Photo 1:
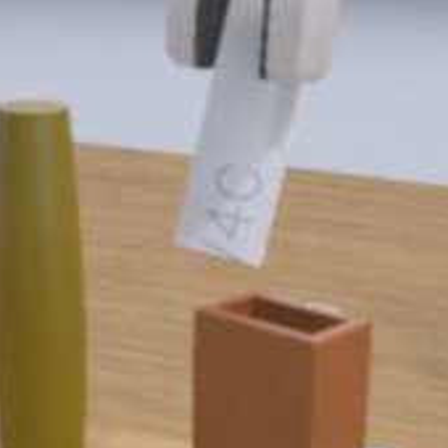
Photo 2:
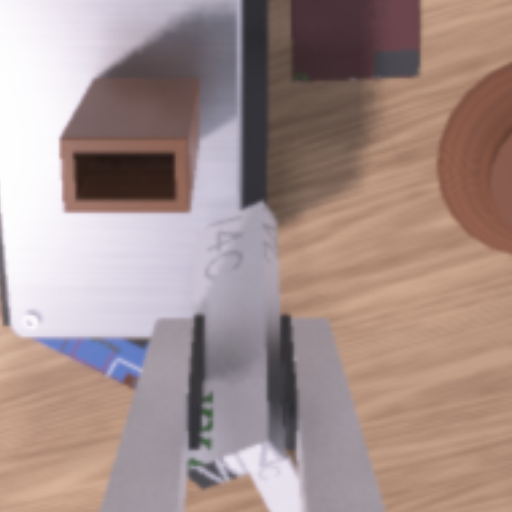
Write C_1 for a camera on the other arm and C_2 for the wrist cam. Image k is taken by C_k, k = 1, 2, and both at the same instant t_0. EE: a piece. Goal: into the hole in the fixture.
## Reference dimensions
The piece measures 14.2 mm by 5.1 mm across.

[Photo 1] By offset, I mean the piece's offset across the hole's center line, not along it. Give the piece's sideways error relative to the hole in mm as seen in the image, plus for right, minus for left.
-11 mm
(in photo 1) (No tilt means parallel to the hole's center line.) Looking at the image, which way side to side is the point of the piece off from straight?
Left
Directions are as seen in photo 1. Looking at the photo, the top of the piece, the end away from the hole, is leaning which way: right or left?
right
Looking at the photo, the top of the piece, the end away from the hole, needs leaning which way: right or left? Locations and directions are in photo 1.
left
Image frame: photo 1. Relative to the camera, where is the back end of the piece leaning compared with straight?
Away from the camera
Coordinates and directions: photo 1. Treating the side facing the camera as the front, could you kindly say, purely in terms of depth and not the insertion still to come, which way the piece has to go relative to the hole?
Toward the front
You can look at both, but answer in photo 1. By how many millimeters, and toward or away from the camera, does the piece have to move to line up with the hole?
19 mm toward the camera.
